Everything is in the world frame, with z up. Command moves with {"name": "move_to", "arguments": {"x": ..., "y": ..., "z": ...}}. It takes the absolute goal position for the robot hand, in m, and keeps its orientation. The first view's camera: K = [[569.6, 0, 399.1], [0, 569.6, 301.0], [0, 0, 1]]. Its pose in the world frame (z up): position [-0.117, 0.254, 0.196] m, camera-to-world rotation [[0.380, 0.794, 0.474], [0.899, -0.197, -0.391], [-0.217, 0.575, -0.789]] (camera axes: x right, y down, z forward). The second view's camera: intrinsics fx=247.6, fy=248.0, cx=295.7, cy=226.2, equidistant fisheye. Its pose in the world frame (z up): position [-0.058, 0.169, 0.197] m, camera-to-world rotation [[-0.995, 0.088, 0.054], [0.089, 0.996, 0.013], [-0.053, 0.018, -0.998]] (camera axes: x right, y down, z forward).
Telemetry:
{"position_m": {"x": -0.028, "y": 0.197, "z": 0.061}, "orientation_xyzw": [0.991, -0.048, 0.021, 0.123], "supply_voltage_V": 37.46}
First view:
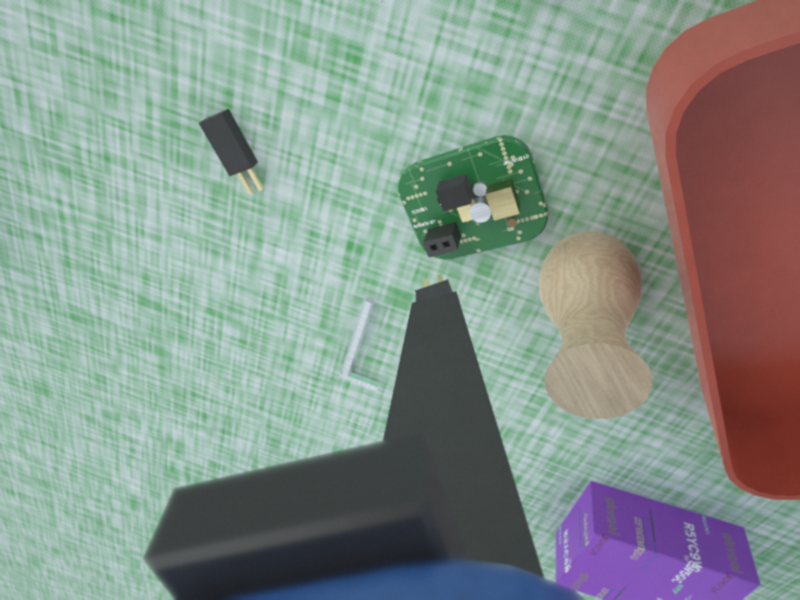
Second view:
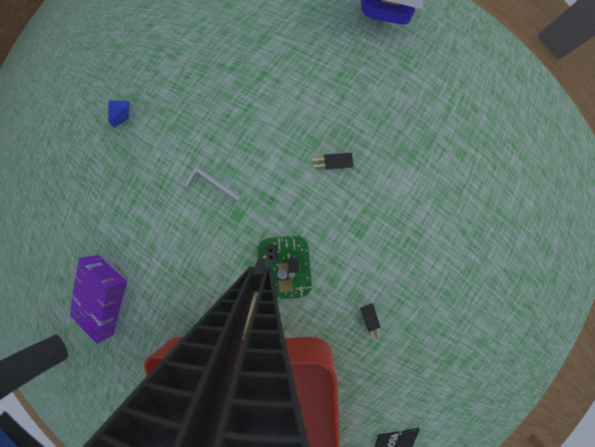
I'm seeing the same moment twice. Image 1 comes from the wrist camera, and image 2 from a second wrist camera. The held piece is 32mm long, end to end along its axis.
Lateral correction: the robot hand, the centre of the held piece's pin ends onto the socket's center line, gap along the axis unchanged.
{"name": "move_to", "arguments": {"x": -0.028, "y": 0.196, "z": 0.061}}
